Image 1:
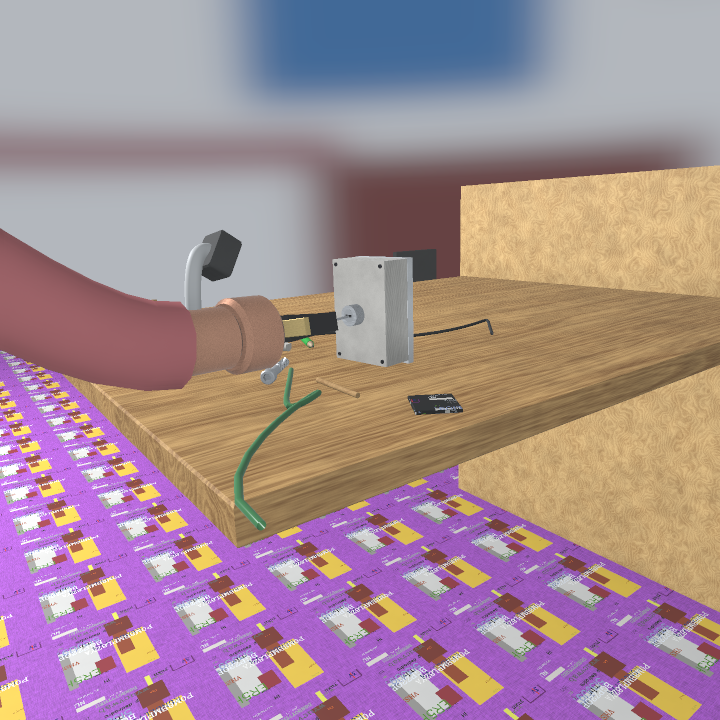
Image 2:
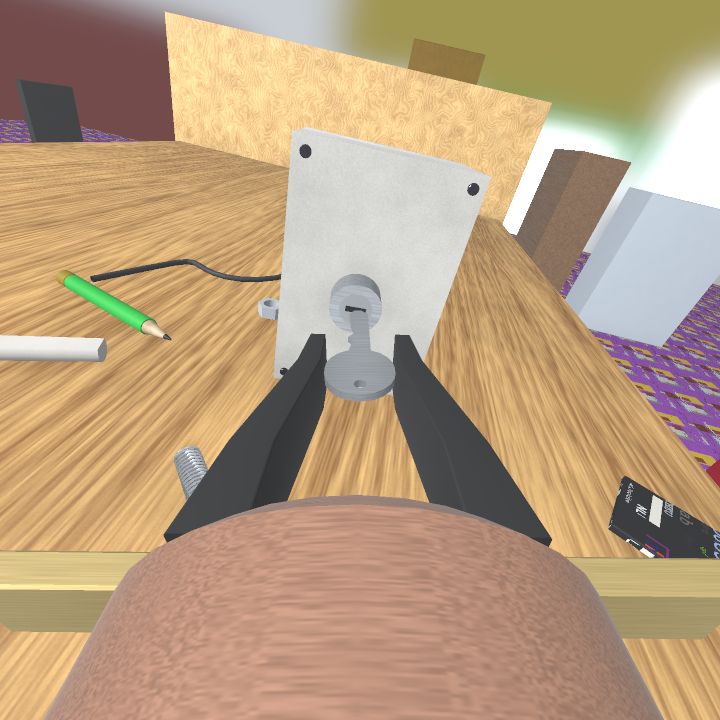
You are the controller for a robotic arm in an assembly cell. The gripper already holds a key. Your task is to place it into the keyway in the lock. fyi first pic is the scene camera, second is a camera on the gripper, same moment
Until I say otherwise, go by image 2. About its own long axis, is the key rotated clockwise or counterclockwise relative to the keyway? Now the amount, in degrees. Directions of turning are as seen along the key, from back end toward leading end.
11 degrees counterclockwise

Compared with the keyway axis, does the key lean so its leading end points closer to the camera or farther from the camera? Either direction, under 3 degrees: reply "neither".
neither

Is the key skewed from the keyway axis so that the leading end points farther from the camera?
no

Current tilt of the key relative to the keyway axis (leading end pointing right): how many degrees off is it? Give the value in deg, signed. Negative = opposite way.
-1
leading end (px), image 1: (348, 316)
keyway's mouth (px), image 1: (348, 316)
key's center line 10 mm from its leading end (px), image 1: (341, 318)
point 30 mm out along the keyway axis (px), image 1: (329, 320)
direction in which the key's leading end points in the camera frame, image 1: [0.67, -0.24, 0.71]
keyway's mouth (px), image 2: (355, 310)
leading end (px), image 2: (357, 312)
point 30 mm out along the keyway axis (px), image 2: (355, 346)
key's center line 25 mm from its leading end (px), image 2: (358, 344)
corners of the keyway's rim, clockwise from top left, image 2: (345, 305), (366, 309), (365, 314), (344, 310)
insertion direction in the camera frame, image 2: [-0.01, -0.56, 0.83]
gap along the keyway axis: 2 mm
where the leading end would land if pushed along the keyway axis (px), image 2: (357, 310)
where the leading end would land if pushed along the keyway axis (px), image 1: (349, 316)
